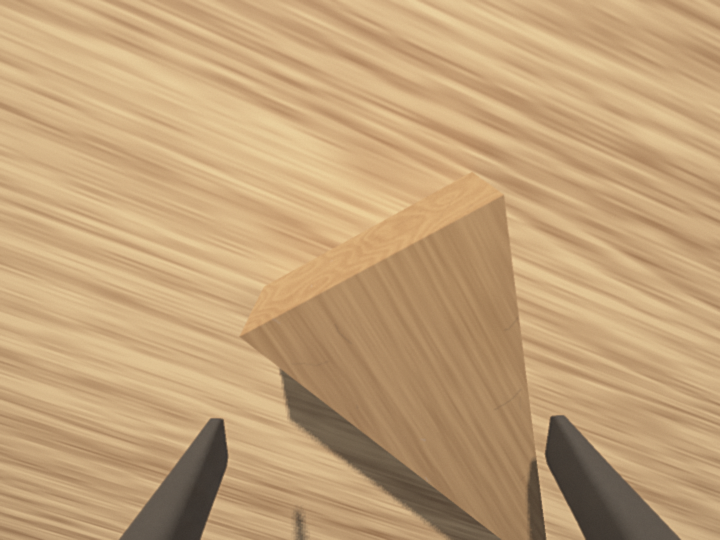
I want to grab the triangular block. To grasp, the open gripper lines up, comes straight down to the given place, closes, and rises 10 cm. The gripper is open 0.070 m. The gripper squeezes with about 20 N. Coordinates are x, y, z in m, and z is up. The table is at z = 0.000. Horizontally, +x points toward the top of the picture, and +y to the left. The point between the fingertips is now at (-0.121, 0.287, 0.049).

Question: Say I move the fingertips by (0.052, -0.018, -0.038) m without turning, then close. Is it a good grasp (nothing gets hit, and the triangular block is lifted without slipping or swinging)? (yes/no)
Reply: no

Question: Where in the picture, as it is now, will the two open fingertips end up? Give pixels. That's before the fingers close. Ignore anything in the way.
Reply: (315, 171) and (591, 168)
